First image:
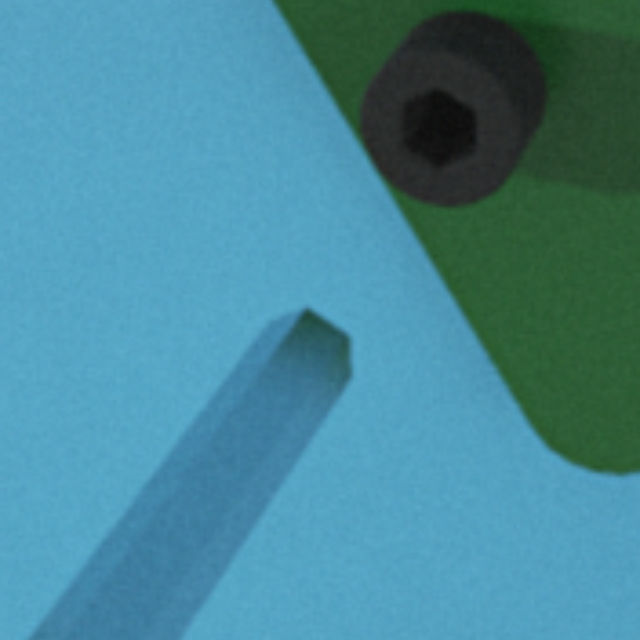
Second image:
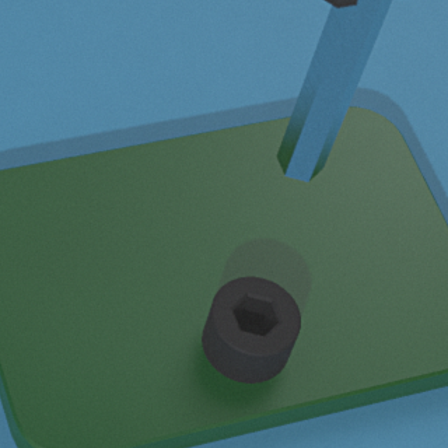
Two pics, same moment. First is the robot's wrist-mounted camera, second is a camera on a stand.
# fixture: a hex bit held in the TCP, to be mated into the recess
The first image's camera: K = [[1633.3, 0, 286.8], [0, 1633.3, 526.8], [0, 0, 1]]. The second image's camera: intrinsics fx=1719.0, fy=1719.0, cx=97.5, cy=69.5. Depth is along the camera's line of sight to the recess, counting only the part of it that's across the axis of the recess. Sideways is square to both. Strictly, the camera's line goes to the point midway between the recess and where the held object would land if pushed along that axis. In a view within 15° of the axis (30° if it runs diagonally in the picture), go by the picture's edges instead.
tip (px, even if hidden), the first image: (312, 346)
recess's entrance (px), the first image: (438, 131)
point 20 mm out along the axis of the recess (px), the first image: (383, 211)
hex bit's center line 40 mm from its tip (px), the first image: (114, 627)
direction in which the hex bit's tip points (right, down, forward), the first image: [0.38, -0.60, 0.70]
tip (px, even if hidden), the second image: (299, 164)
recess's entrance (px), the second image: (256, 314)
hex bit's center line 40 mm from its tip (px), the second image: (349, 34)
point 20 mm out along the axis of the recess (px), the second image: (275, 264)
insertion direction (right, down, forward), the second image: [-0.12, 0.62, 0.77]
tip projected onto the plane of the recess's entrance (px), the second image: (250, 299)
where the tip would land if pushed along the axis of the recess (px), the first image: (465, 119)
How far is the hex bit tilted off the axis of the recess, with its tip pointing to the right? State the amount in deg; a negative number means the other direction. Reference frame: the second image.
-1
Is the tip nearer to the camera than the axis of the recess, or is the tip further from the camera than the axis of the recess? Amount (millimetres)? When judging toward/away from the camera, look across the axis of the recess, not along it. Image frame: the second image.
further, 3 mm
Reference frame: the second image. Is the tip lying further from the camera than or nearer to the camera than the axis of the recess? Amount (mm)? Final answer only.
further, 3 mm
